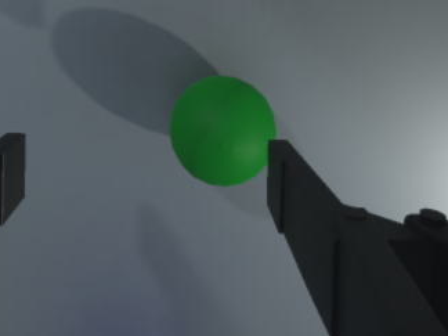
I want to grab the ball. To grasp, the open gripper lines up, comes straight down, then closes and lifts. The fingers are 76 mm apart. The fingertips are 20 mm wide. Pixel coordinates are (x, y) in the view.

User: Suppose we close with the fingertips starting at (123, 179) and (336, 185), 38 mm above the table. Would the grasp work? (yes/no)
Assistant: no
